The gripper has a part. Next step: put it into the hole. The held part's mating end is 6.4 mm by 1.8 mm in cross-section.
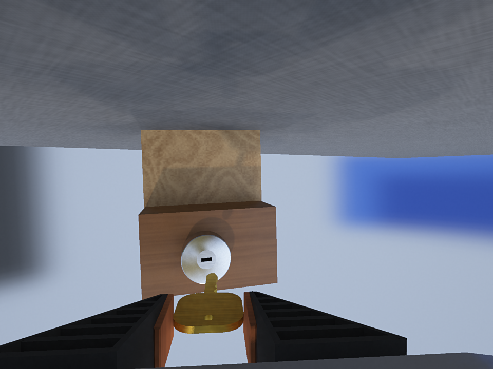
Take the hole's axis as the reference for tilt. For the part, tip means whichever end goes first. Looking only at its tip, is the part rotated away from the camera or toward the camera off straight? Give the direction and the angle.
Away from the camera, 2.8°
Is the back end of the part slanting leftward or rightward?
It slants leftward.
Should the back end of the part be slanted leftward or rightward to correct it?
It should be slanted rightward.
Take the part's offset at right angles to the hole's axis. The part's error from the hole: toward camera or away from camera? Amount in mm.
Away from camera, 2 mm.
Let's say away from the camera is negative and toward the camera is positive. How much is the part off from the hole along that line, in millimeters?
-2 mm
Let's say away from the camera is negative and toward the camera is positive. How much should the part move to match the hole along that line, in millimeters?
+2 mm
